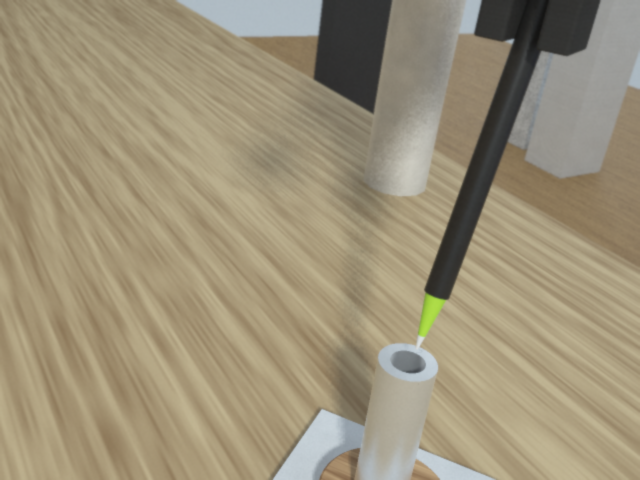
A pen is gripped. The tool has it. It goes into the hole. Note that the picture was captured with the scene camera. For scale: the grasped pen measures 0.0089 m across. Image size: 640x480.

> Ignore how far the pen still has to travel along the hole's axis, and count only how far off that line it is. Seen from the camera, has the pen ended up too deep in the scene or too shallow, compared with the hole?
Too shallow
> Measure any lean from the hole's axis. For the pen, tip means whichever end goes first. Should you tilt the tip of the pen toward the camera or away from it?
away
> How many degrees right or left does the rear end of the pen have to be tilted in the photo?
7° left.
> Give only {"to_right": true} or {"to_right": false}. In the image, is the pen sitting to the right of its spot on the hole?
{"to_right": true}
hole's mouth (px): (408, 361)
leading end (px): (416, 348)
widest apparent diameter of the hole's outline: 37 px
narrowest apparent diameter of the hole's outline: 22 px
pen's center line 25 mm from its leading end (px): (440, 283)
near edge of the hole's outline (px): (405, 372)
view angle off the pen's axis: 68°
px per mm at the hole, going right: 2.8
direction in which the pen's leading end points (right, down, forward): [-0.28, 0.92, 0.28]
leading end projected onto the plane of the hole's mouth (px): (411, 372)
